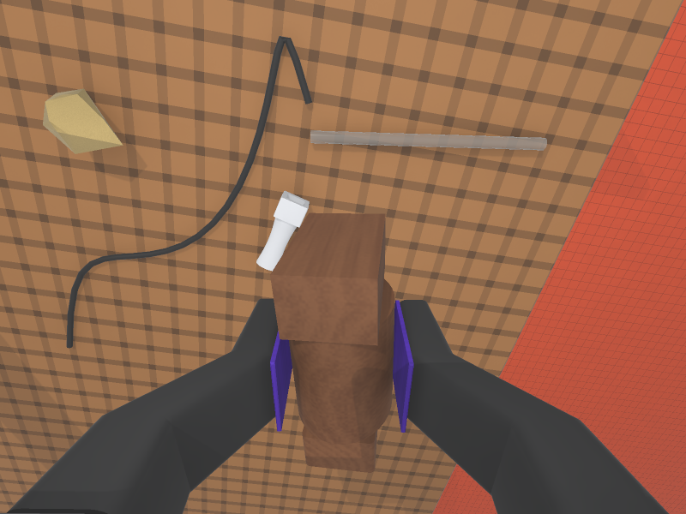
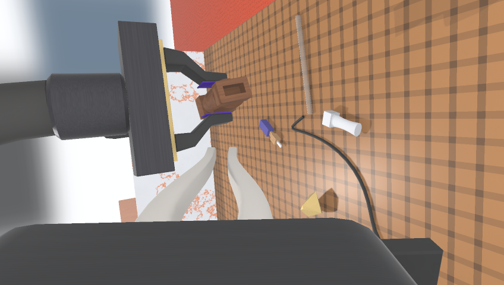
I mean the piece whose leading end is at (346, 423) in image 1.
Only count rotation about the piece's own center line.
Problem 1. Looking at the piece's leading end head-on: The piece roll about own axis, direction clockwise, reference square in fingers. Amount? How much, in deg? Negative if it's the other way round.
-8.0
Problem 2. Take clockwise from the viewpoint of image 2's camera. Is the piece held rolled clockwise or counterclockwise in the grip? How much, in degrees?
Counterclockwise, 8.0 deg
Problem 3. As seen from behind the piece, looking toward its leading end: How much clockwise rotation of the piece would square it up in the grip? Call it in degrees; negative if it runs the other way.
-8.0
